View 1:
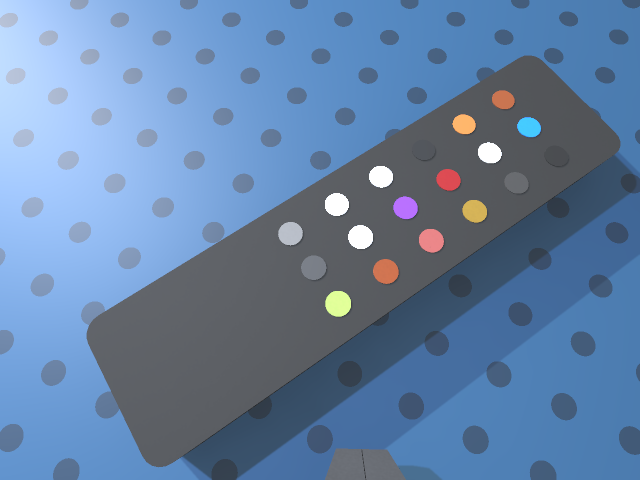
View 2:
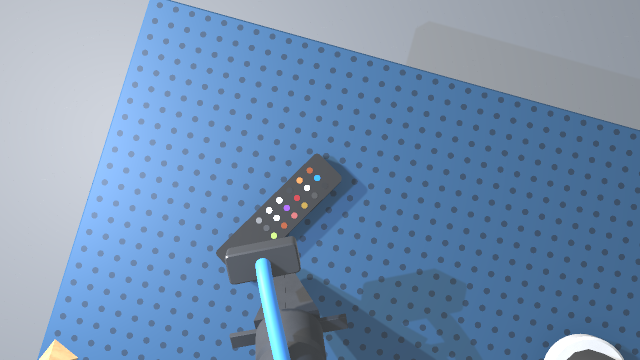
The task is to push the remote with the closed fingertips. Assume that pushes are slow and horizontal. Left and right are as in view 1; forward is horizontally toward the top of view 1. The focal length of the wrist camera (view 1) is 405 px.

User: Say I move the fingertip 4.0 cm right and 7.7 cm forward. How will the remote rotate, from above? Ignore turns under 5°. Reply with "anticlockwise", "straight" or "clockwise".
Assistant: anticlockwise
